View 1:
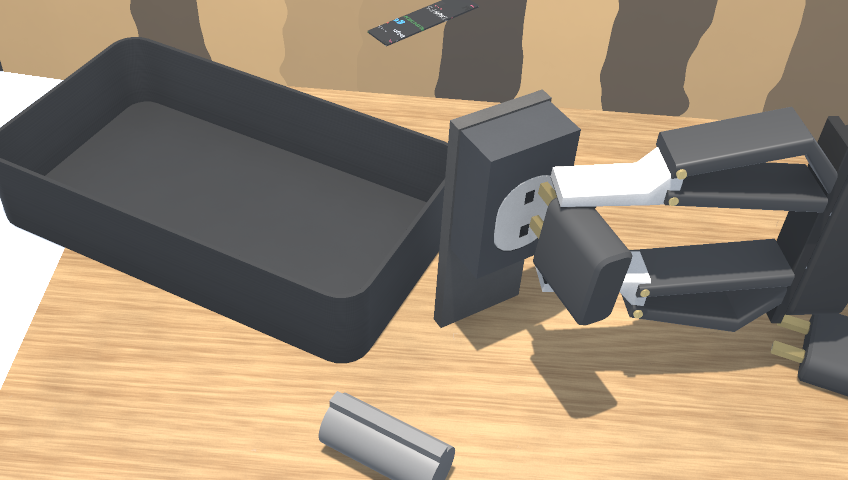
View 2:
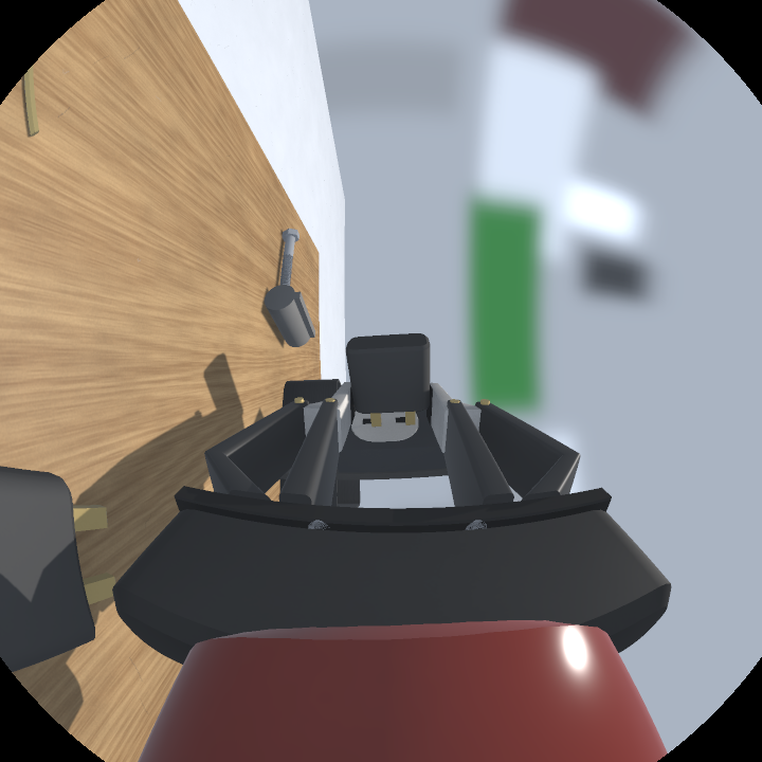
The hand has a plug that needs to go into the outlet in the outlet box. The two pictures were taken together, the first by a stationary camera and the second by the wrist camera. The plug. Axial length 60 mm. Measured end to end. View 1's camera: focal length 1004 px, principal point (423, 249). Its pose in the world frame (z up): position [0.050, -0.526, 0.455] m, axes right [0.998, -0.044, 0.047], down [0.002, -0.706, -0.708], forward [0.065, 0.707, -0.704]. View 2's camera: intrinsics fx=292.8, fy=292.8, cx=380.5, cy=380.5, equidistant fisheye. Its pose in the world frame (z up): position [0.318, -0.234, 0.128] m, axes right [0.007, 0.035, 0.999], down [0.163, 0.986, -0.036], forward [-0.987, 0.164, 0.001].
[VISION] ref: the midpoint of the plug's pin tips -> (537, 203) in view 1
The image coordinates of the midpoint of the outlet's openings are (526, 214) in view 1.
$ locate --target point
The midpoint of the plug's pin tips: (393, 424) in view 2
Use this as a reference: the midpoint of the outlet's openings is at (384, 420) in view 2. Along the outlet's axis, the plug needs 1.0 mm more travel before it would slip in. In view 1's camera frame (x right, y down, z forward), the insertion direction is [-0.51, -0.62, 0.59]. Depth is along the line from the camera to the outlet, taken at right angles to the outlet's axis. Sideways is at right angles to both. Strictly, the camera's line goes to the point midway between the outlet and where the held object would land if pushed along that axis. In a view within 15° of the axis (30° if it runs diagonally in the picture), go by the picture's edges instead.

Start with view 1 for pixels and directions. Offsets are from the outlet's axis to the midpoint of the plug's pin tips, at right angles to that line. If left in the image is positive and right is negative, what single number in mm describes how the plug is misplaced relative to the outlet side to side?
-7 mm
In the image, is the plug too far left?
No
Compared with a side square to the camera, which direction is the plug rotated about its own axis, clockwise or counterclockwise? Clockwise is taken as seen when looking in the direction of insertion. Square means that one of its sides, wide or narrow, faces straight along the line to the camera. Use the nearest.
clockwise
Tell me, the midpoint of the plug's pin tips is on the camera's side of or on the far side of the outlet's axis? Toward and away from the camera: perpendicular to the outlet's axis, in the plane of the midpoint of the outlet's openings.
camera's side
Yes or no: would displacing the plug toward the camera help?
No
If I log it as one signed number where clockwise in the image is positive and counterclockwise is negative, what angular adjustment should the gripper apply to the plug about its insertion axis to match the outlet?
-3°
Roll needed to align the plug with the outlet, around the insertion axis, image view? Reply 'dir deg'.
ccw 3
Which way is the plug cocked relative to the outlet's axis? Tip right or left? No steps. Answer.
right
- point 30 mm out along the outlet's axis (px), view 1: (564, 253)
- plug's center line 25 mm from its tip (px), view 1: (565, 239)
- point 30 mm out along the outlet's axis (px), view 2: (383, 385)
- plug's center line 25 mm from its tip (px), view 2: (391, 393)
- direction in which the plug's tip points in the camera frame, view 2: [0.08, 0.83, 0.55]
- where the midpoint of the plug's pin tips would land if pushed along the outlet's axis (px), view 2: (393, 425)
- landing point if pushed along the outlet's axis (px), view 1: (536, 202)
